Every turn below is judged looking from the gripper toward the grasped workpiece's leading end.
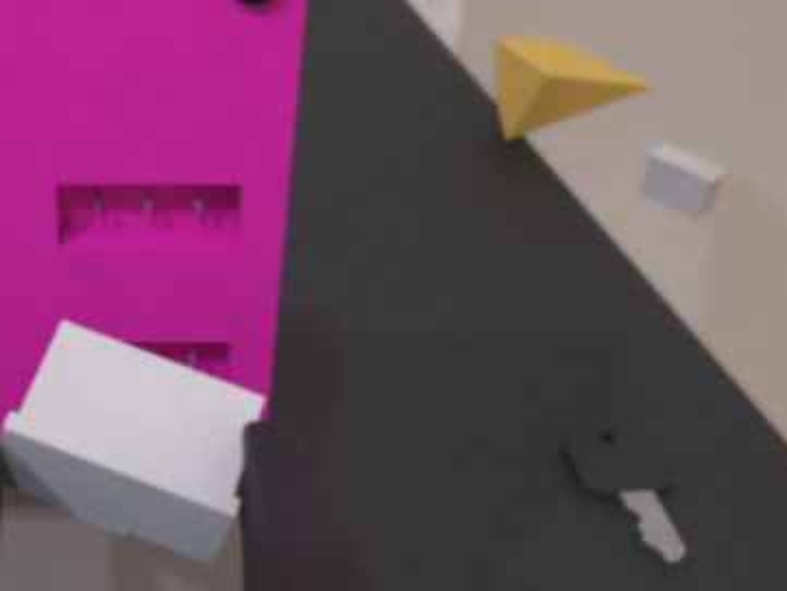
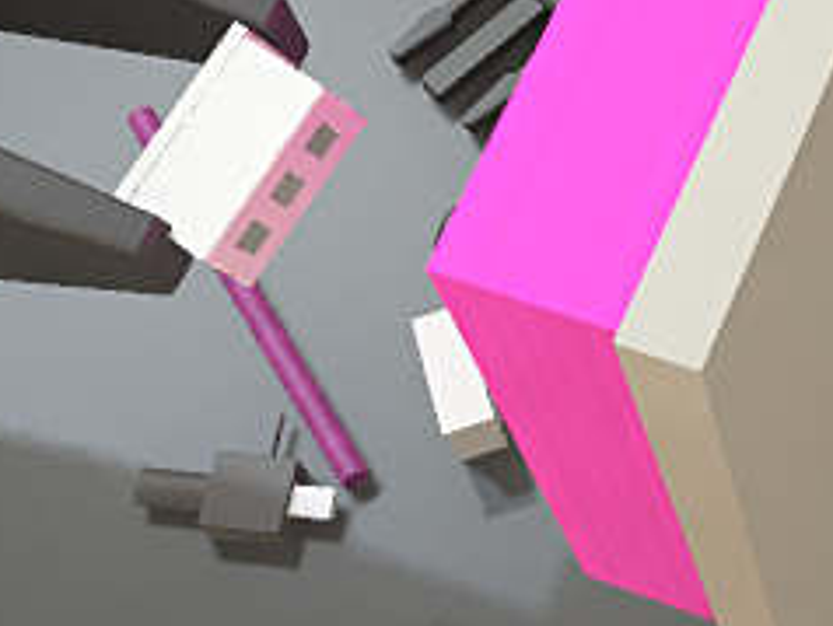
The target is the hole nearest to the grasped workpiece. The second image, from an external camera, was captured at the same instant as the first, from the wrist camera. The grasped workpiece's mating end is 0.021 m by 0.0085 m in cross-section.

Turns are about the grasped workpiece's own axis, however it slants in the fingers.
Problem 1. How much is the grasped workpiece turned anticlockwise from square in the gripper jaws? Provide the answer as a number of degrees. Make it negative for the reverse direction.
-11.6
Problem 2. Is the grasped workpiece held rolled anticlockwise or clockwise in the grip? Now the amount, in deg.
Clockwise, 11.6°
